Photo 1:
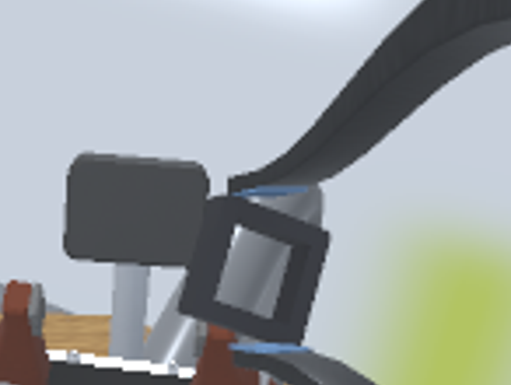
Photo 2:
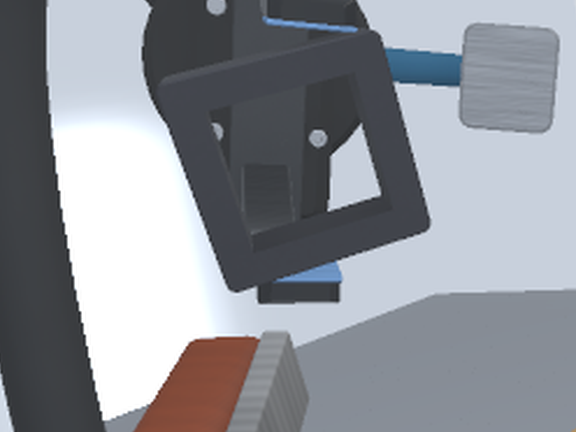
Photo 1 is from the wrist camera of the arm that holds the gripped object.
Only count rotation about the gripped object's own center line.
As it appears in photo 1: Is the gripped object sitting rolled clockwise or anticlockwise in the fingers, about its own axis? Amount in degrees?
Clockwise, 19°
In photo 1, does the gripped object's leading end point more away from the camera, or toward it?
Away
